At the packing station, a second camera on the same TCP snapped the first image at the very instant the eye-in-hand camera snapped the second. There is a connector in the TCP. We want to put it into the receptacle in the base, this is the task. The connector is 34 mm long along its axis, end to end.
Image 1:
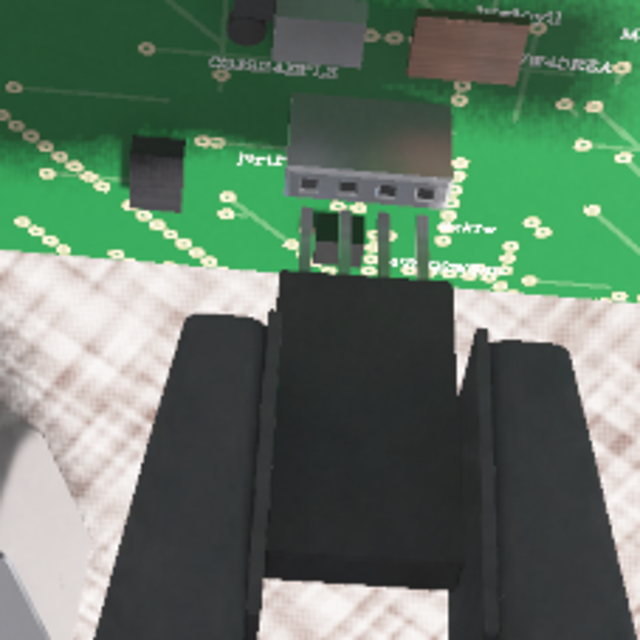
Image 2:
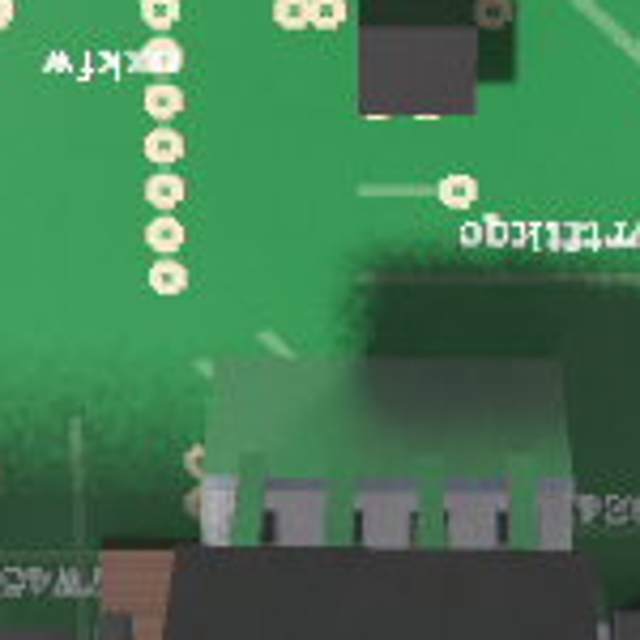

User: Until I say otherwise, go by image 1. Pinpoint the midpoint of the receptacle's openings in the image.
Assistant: (367, 190)
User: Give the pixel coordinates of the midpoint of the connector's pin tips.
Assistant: (364, 214)
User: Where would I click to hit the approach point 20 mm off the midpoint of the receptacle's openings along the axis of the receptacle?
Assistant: (363, 383)
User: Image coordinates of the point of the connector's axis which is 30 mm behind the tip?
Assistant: (363, 520)
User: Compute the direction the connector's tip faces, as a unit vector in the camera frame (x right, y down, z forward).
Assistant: [0.04, -0.69, 0.72]
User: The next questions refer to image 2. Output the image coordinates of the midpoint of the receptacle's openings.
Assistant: (386, 530)
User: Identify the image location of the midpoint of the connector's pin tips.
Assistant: (386, 464)
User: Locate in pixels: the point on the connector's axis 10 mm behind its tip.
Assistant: (381, 628)
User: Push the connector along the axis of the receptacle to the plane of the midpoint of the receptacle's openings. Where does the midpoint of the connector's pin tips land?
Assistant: (386, 461)
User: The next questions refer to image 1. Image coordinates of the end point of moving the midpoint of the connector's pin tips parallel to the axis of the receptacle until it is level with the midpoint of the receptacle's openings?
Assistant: (364, 212)
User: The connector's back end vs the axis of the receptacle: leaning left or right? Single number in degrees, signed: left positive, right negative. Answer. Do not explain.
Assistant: -1
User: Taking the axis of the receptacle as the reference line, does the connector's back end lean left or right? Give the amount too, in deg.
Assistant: Right, 1°
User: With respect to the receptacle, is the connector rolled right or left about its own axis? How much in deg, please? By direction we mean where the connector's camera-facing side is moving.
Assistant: 0°
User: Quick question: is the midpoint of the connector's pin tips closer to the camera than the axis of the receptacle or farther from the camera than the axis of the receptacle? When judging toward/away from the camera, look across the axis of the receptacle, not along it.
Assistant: Farther
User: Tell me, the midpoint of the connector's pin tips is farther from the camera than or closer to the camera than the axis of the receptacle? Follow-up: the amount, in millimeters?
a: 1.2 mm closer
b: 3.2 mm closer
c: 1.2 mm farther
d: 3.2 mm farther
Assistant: d
